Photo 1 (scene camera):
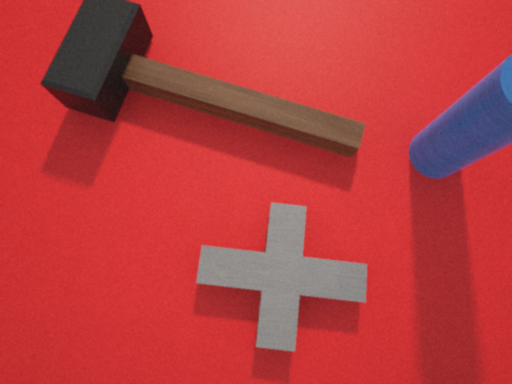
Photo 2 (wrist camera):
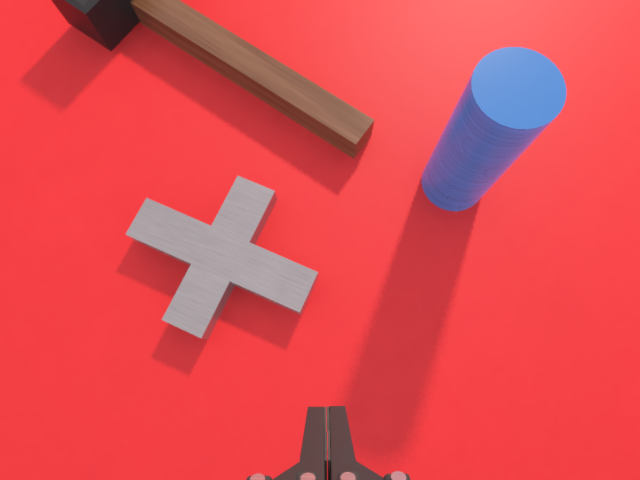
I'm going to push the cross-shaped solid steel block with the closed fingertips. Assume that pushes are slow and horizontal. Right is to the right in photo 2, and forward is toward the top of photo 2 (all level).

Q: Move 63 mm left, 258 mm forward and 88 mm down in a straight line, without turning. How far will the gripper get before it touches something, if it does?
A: About 253 mm
